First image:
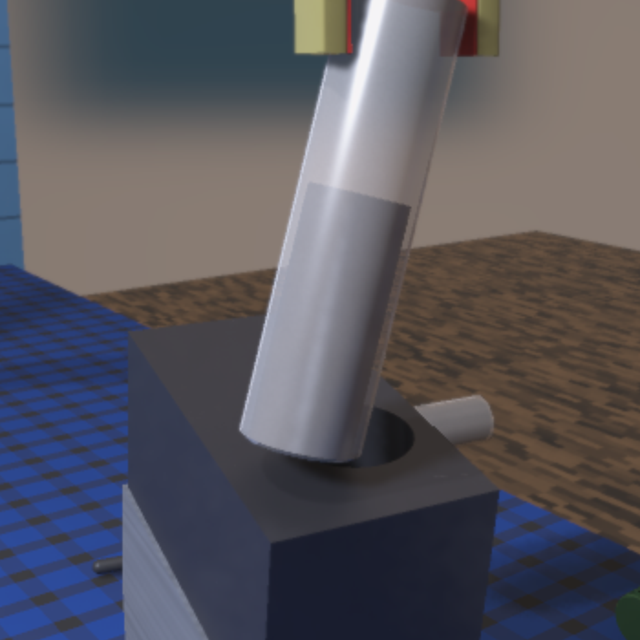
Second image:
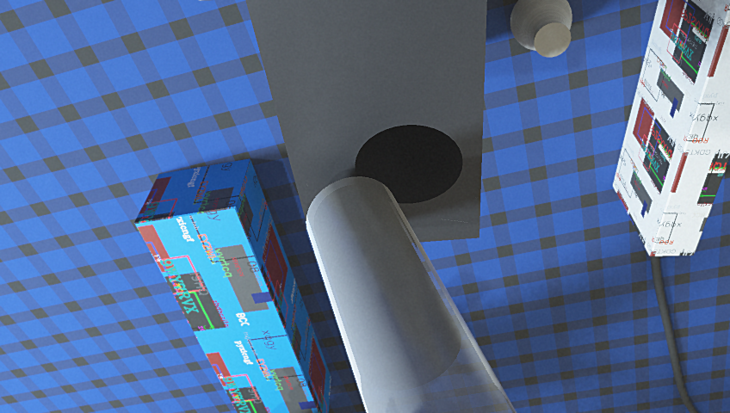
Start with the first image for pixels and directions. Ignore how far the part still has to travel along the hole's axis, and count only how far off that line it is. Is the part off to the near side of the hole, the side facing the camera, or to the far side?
near

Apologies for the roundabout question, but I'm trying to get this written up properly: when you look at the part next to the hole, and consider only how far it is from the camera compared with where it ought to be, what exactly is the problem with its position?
It's too close to the camera

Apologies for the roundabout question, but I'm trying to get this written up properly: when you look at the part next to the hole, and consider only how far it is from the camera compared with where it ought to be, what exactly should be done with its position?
Move it farther from the camera

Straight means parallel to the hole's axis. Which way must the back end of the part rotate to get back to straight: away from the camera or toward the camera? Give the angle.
Toward the camera, 18°

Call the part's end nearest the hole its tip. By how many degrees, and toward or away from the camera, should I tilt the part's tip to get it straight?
18 degrees, away from the camera.

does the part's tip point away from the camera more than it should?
no

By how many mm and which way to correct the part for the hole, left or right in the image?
10.6 mm right

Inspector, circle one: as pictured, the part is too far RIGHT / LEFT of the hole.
Left

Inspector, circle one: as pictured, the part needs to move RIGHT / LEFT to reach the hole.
Right

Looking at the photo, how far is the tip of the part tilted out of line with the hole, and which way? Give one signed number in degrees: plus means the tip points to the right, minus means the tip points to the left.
-9°

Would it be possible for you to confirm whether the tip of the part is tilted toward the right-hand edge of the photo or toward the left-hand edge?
It is tilted toward the left-hand edge.
